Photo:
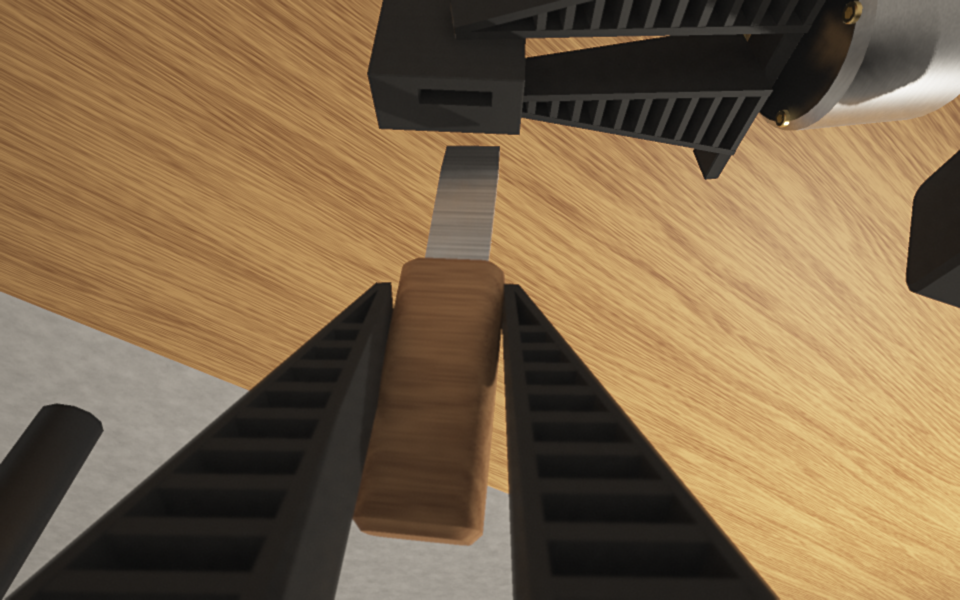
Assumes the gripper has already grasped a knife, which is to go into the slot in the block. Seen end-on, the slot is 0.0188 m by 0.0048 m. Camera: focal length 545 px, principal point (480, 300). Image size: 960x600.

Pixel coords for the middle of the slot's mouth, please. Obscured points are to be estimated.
(455, 97)
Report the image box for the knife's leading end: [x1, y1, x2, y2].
[446, 145, 500, 147]
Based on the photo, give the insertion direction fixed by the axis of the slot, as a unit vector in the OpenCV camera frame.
[0.05, -0.89, 0.46]
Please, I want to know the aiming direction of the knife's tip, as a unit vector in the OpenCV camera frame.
[0.10, -0.87, 0.48]
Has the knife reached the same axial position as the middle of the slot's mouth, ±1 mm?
no
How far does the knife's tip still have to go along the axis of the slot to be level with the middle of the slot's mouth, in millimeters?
4 mm
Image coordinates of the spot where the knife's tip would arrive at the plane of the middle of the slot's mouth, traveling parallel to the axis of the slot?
(474, 134)
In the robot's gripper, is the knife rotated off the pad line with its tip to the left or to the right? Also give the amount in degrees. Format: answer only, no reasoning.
right, 5.1°
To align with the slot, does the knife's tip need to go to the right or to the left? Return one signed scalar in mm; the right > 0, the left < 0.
-6
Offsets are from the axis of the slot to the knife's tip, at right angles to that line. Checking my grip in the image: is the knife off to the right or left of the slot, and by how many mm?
Right, 6 mm
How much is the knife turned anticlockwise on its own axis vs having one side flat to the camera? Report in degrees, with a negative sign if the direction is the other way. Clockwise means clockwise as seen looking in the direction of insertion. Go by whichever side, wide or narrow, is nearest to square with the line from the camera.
11.3
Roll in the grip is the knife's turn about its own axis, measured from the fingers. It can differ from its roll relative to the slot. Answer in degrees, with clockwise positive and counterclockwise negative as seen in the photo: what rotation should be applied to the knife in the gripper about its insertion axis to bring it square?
+4.9°
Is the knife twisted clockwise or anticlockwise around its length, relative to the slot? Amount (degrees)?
anticlockwise, 5.0°
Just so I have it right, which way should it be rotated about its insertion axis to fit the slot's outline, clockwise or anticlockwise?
Clockwise
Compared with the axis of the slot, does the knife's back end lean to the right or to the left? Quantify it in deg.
left, 2.8°
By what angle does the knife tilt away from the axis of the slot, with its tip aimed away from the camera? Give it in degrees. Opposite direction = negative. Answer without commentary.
0.9
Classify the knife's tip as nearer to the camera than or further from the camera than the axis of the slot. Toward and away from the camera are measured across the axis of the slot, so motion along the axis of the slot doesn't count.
further
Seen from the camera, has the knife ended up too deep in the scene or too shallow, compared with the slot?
Too deep
